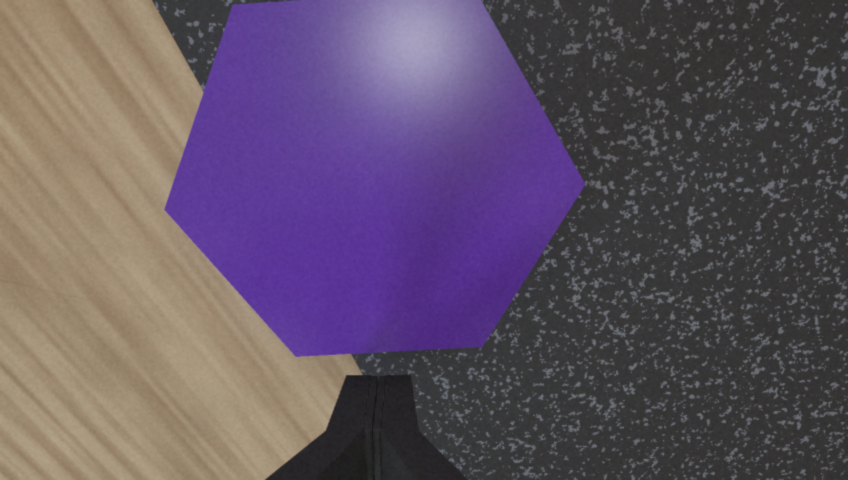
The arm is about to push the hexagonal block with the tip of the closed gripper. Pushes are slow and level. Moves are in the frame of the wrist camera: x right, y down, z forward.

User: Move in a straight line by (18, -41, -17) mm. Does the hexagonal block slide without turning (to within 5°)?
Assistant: No.
